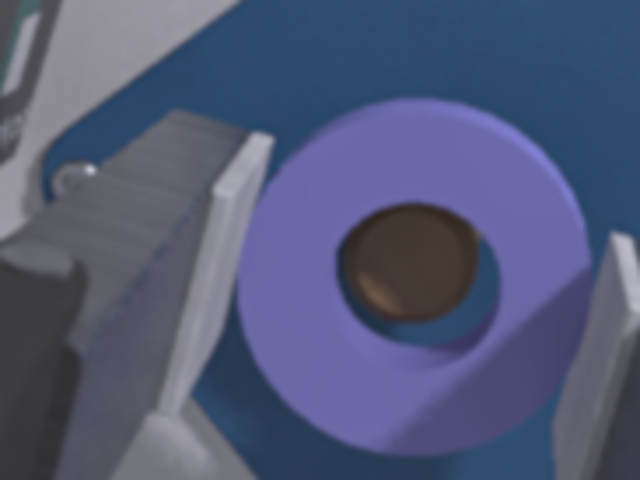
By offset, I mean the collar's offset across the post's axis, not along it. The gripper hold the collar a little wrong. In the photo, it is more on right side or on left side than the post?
Right side
